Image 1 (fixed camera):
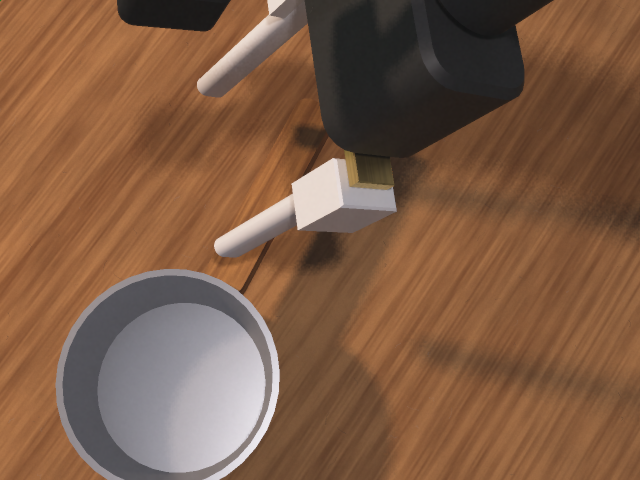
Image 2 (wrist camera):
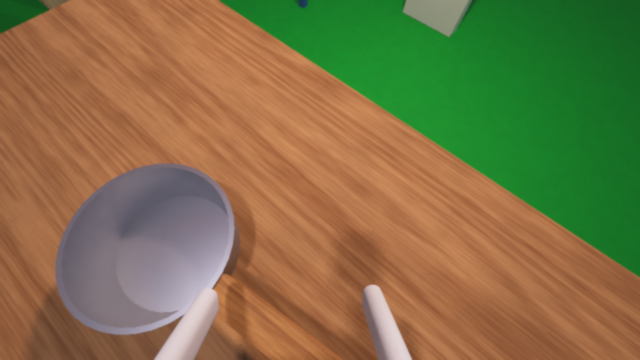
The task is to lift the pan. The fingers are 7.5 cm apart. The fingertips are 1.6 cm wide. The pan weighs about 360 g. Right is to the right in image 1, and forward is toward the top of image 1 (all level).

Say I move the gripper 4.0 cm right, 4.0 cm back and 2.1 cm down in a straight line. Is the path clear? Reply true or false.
true
